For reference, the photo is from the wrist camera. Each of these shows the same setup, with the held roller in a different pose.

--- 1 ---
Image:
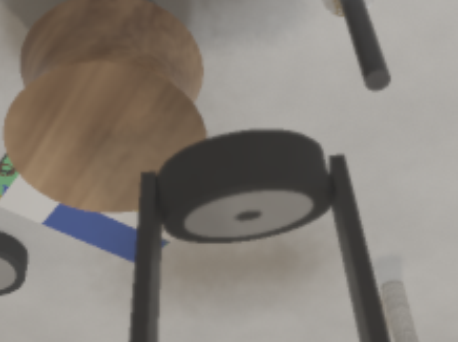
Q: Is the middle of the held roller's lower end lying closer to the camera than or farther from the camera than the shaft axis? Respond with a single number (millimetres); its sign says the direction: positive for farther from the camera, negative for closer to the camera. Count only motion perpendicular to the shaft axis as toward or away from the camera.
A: +9

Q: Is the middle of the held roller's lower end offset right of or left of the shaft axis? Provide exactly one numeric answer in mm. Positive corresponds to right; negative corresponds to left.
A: -31

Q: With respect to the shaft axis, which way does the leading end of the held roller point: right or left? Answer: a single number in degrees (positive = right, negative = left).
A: -0.8

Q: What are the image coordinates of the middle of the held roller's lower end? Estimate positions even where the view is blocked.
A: (239, 165)

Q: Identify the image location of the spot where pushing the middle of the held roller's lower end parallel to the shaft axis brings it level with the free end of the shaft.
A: (237, 143)

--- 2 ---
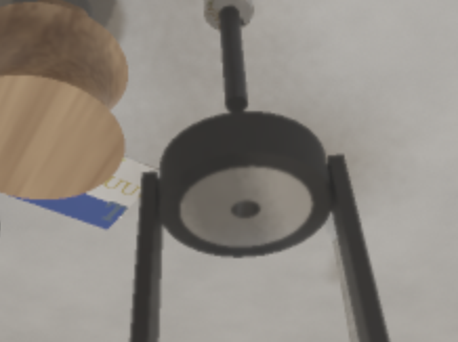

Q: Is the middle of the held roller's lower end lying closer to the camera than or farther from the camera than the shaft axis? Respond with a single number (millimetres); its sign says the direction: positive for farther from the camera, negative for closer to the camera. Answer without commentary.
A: 0

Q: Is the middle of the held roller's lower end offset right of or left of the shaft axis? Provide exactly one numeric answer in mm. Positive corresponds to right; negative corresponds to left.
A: 0

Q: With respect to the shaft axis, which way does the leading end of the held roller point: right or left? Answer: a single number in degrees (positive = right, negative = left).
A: 0.0

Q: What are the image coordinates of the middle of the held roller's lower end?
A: (242, 166)

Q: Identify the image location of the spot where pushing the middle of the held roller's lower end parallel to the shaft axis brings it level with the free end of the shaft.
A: (236, 104)

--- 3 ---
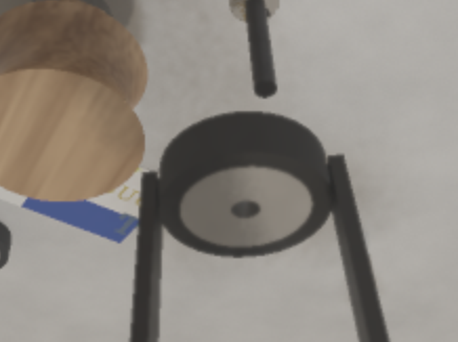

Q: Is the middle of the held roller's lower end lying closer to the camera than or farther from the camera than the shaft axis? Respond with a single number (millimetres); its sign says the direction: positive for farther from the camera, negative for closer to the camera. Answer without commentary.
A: +4

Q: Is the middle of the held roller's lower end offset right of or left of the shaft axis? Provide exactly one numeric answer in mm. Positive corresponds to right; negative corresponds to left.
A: -7

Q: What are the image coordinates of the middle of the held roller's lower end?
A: (242, 166)

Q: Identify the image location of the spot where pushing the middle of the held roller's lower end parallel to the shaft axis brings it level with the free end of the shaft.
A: (236, 106)

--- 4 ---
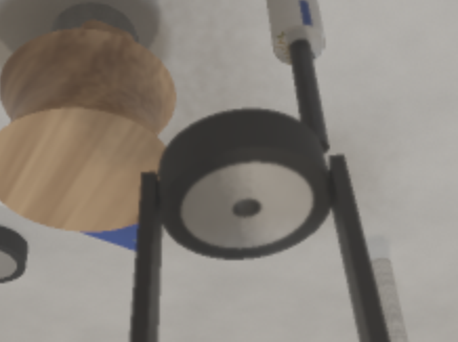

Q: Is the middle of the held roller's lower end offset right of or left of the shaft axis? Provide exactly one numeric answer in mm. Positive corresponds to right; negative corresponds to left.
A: -17

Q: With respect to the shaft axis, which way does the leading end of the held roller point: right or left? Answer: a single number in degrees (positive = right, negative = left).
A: -3.4

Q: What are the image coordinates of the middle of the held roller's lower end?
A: (240, 167)

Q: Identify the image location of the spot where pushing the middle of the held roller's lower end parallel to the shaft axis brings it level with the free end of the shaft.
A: (239, 154)

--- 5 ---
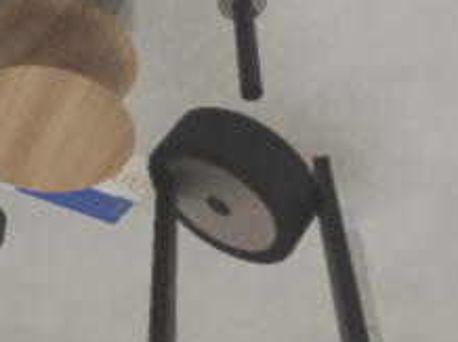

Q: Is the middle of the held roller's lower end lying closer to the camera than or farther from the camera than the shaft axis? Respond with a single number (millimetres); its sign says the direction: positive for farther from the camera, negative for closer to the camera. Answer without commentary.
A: +1

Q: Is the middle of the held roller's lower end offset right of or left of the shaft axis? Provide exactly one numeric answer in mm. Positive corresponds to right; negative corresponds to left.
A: -3

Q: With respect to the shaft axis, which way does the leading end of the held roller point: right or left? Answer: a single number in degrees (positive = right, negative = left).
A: +34.1

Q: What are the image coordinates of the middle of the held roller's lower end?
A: (246, 168)

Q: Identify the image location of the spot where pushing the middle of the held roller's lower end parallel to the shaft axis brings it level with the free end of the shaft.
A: (240, 98)

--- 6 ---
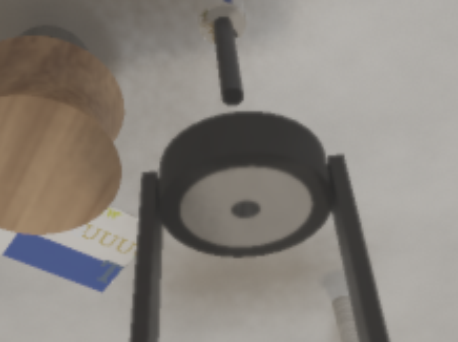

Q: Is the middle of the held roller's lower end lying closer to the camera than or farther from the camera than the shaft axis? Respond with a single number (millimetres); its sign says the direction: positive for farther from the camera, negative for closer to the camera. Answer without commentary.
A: +2

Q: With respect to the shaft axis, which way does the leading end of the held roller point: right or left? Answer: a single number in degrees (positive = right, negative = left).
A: +2.4

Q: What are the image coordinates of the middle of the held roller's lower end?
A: (242, 166)

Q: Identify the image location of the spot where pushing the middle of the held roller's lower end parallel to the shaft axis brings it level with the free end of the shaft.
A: (233, 104)

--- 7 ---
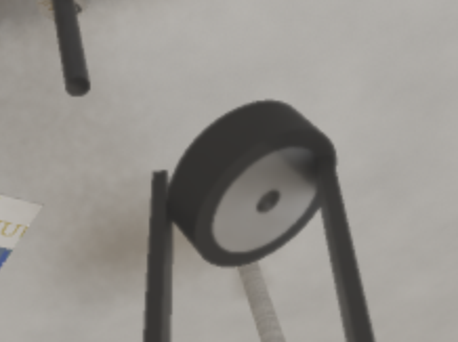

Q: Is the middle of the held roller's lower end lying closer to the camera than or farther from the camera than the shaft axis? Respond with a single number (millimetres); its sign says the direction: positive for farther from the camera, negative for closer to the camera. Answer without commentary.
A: +19

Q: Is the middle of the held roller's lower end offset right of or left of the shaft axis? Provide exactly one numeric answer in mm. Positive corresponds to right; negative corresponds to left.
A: +28

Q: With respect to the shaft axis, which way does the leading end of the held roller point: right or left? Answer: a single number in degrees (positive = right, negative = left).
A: -19.5

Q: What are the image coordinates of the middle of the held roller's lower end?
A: (236, 169)

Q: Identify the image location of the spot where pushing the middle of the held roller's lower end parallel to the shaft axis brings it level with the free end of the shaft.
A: (218, 118)

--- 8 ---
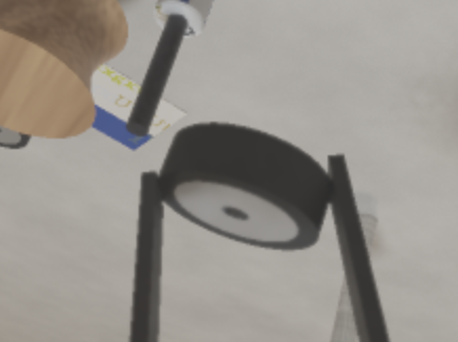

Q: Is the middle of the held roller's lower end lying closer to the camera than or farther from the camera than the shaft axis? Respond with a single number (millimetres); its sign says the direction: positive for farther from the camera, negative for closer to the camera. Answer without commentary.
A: -9

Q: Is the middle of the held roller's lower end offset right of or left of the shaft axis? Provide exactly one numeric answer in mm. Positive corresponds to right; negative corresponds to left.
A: +26

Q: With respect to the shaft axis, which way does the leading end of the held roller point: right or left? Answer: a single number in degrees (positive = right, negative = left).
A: +2.7

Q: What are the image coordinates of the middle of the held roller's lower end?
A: (252, 165)

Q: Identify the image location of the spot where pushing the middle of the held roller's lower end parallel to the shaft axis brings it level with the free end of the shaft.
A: (256, 148)
